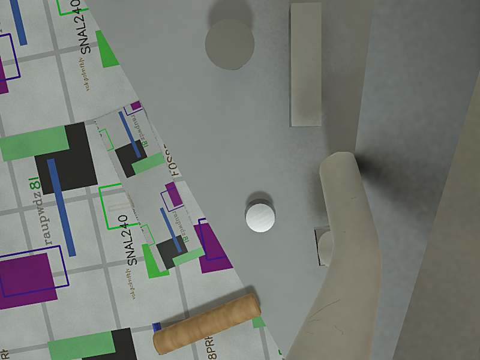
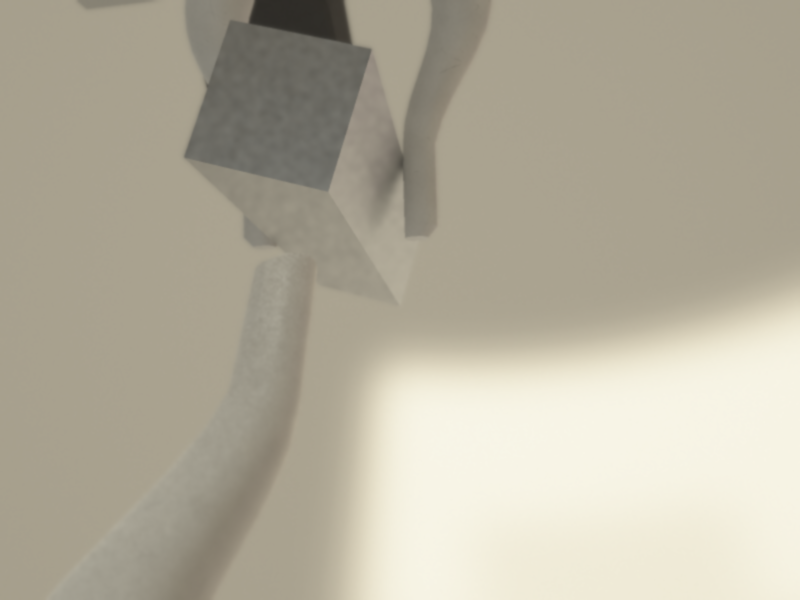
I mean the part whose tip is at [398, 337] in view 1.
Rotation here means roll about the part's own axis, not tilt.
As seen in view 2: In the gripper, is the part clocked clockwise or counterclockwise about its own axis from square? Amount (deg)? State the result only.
clockwise, 17 deg
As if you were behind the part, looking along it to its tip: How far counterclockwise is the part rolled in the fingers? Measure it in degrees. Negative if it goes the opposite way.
17
